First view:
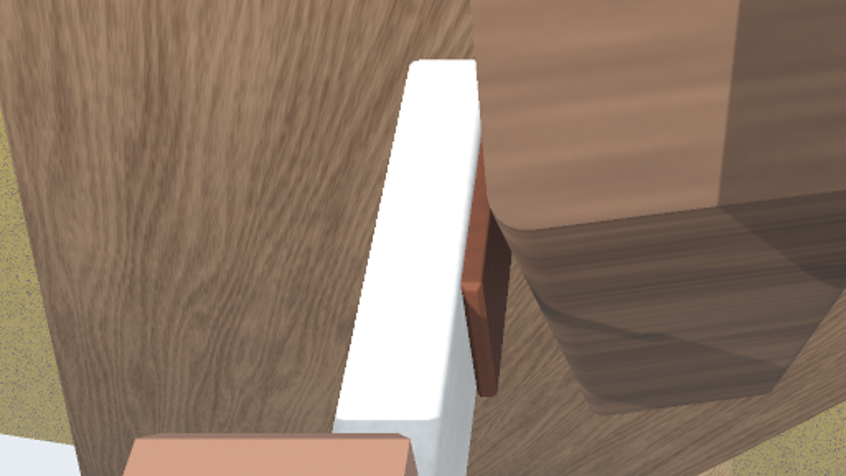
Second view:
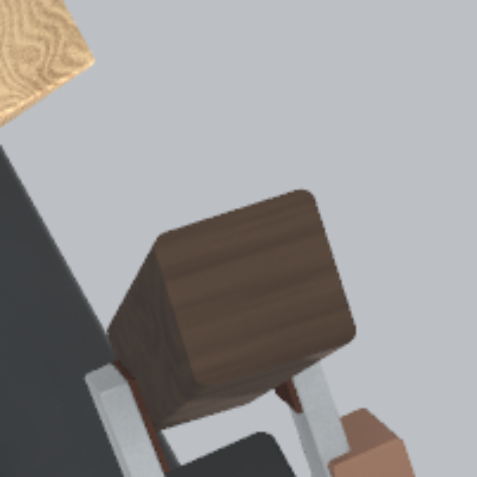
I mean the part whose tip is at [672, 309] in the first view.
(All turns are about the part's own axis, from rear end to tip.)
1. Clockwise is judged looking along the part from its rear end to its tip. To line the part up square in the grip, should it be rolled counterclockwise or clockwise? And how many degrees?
clockwise, 7.4°
